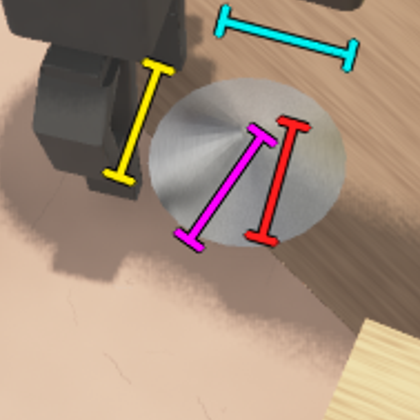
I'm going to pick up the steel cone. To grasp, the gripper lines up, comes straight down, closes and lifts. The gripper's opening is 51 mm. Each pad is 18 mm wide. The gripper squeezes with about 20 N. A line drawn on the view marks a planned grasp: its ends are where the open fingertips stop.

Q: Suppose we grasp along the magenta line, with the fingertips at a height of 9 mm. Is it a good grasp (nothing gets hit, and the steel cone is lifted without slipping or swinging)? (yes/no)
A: no
